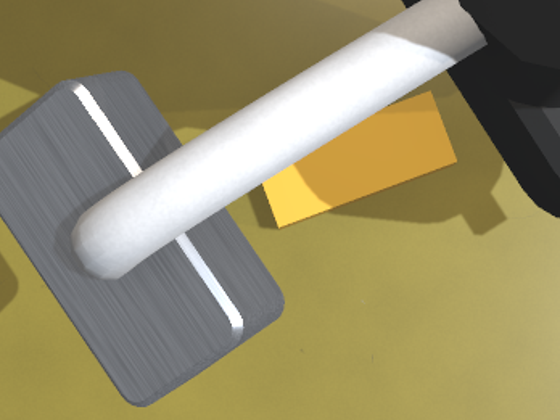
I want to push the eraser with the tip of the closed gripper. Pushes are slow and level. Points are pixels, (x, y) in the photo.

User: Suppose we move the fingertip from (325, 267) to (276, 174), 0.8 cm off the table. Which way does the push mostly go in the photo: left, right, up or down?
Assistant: up

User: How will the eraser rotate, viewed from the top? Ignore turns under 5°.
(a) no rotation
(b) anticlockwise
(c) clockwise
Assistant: c
